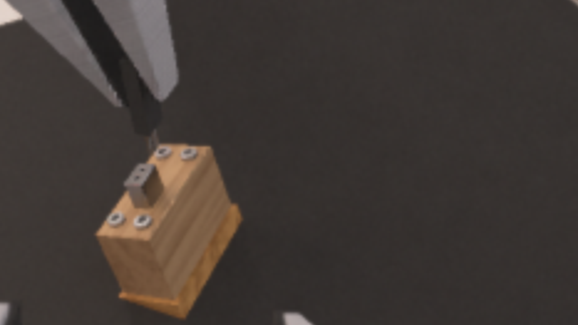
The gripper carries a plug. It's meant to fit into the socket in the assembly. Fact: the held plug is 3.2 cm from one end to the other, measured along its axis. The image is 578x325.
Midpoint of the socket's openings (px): (139, 173)
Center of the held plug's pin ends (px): (154, 150)
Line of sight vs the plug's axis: 52°
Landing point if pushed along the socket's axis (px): (163, 173)
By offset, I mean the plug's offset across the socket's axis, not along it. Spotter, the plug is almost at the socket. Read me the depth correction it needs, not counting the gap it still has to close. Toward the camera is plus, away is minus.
-4.3 mm
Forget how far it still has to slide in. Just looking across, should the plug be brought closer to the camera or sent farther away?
farther away
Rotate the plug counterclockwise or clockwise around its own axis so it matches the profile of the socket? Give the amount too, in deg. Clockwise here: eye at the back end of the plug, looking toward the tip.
Can't tell exactly from this view: probably between 27° clockwise and 38° counterclockwise. I'd look again from closer, or from another side.
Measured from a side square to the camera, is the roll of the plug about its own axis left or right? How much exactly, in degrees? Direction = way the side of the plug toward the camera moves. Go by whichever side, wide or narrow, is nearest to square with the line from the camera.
Hard to tell from this view: probably between 41° left and 24° right. I'd look again from closer, or from another side.
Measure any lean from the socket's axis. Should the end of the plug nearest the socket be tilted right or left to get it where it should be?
right
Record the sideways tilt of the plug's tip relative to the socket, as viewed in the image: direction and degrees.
Left, 8°
